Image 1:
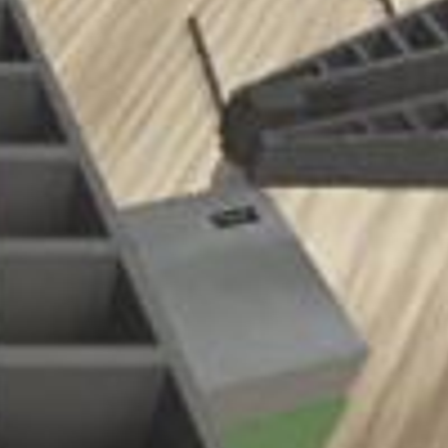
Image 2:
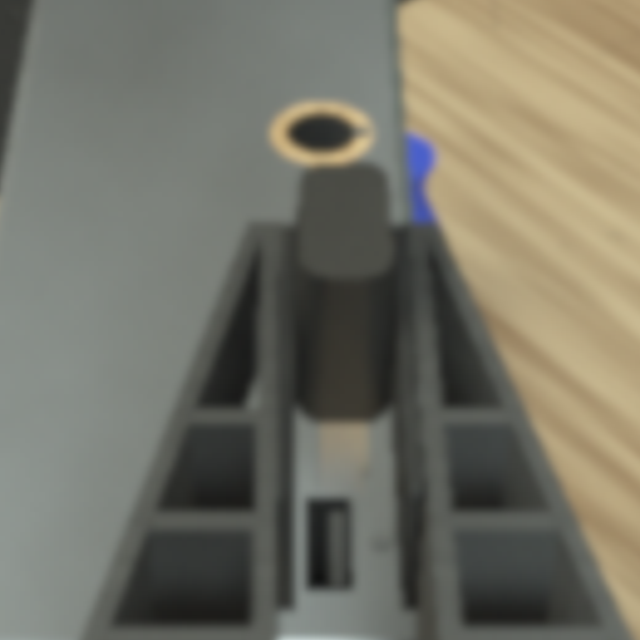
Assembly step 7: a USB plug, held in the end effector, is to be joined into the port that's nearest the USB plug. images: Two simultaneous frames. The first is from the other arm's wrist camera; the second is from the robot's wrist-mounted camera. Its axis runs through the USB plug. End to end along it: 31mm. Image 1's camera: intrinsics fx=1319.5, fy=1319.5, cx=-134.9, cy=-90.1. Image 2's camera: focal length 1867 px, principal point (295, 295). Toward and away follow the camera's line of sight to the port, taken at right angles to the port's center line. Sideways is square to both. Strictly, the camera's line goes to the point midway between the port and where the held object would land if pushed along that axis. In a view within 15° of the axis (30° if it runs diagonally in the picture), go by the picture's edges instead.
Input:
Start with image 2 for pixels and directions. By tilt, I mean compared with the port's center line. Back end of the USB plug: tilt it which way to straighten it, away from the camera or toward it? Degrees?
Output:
Away from the camera, 7°

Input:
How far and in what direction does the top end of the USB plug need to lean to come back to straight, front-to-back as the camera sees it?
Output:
7° away from the camera

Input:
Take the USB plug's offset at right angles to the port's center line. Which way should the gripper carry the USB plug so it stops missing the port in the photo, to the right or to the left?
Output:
It should carry it to the left.

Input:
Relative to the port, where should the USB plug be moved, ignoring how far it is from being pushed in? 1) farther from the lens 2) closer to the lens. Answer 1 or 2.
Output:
2

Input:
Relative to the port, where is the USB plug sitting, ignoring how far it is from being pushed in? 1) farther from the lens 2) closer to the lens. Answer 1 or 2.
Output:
1

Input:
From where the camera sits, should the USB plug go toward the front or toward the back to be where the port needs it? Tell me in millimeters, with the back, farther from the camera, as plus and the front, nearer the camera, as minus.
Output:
-3.0 mm
